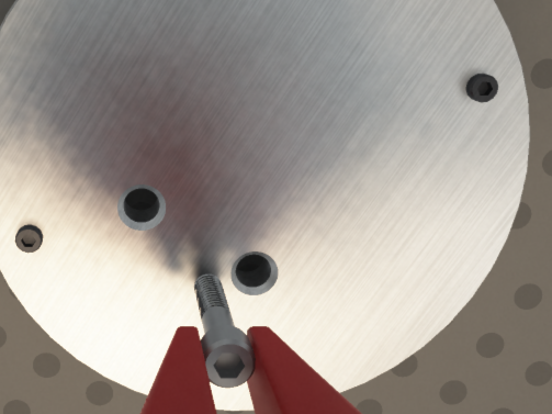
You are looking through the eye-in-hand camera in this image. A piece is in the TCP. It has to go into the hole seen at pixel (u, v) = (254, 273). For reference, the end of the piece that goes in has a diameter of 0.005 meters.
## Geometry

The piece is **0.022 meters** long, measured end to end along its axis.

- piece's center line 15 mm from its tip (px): (221, 335)
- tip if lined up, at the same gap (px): (255, 276)
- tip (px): (207, 286)
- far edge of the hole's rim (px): (259, 289)
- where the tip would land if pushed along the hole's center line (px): (207, 283)

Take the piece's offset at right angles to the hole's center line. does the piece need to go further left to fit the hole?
no

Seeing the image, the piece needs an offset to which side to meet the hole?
The right
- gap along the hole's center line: 1 mm
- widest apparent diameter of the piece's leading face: 27 px
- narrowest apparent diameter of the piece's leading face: 25 px
